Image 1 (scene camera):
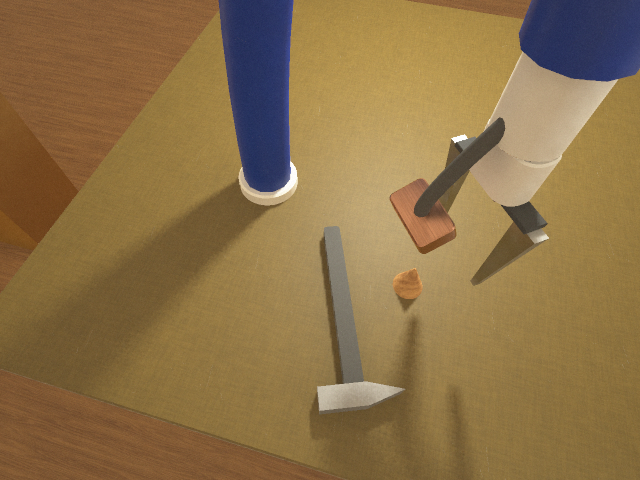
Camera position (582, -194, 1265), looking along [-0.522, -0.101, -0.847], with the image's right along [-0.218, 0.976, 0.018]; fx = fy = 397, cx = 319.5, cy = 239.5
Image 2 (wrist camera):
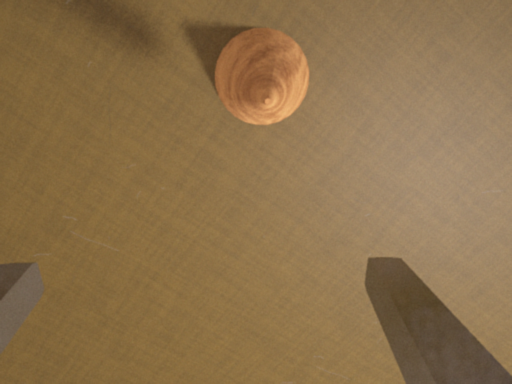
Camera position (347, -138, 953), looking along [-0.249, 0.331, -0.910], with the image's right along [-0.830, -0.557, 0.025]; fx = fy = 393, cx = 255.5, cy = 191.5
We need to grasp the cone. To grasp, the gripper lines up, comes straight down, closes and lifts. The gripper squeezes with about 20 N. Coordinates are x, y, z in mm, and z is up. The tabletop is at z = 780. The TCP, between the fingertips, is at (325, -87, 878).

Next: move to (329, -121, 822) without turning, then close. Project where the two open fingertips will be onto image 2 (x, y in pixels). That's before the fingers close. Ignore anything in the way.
(149, 95) and (376, 94)

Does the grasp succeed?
Yes.

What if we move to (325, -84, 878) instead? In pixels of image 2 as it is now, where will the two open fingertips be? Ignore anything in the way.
(36, 283) and (358, 278)

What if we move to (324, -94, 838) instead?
(112, 183) and (349, 181)
